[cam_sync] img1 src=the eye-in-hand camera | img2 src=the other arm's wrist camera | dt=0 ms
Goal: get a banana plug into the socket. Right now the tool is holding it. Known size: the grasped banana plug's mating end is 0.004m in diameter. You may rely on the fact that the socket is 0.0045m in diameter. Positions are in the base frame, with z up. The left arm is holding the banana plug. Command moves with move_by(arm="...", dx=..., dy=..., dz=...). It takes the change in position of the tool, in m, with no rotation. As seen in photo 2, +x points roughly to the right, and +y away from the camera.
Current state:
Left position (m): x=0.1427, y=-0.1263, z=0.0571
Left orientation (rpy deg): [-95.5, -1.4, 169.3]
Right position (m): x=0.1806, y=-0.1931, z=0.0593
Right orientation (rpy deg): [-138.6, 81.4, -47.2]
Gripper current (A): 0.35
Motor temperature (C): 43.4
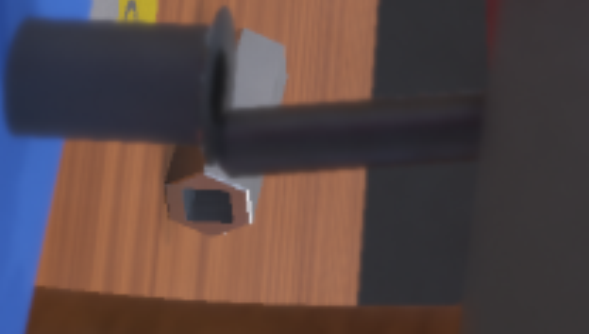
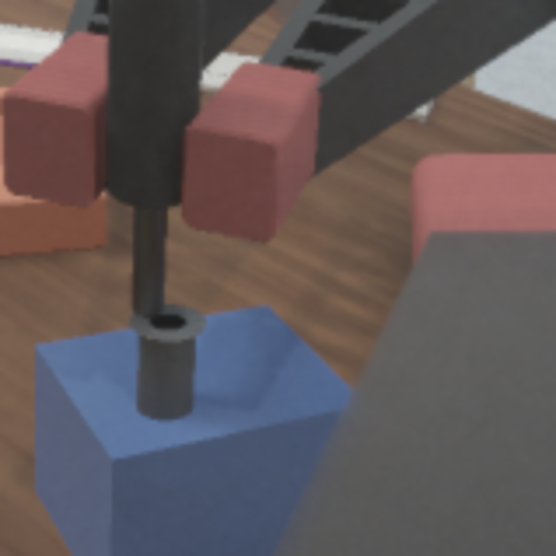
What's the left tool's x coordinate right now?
0.1427
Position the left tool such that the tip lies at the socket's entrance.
move_by(arm="left", dx=0.0028, dy=-0.0019, dz=-0.0003)
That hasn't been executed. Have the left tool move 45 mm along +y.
move_by(arm="left", dx=0.0000, dy=0.0450, dz=0.0000)
